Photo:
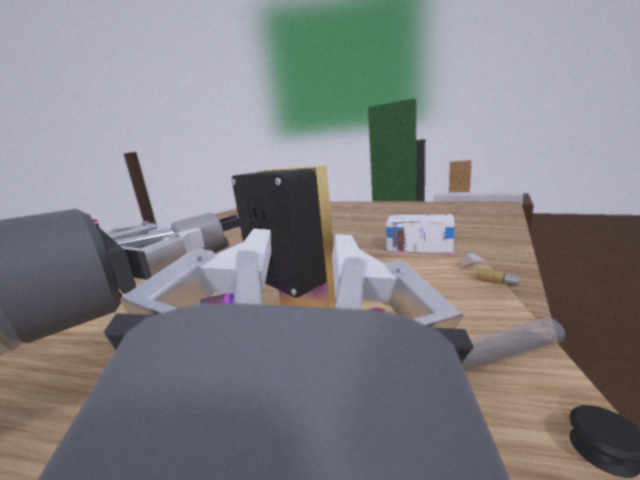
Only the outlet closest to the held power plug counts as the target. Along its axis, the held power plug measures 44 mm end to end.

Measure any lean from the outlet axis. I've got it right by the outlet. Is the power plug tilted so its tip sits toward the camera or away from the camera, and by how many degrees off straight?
Tip toward the camera, 6.3°

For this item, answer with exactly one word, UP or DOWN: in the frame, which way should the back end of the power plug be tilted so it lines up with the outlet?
UP

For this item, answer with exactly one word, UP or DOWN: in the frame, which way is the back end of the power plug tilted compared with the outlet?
DOWN
